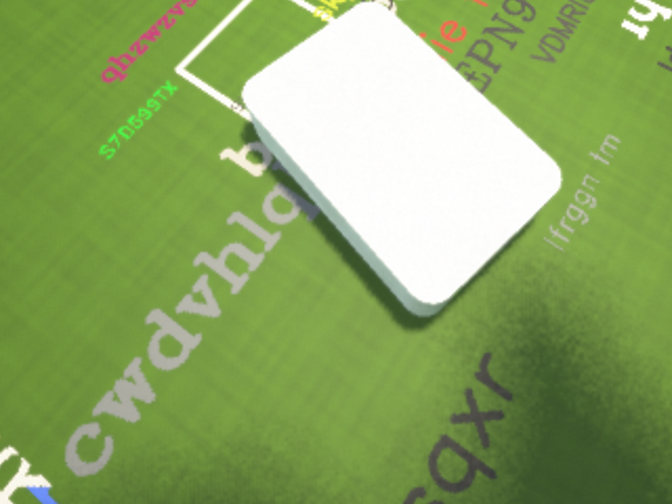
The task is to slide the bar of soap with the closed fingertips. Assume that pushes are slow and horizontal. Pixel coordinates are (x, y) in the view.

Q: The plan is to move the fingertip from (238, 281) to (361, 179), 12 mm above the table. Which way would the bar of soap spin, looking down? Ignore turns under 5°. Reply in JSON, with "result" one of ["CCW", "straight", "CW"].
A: {"result": "straight"}
